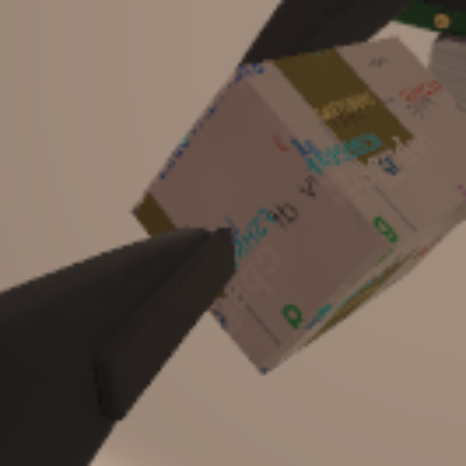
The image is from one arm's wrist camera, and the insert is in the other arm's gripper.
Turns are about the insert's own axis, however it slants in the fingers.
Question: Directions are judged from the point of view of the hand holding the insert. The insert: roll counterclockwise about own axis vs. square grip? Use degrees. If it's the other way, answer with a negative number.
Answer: 31
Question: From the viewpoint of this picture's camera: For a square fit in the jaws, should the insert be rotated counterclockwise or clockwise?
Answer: Counterclockwise
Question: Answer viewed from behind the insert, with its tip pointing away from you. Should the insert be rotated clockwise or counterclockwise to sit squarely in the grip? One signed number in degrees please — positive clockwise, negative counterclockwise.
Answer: 31
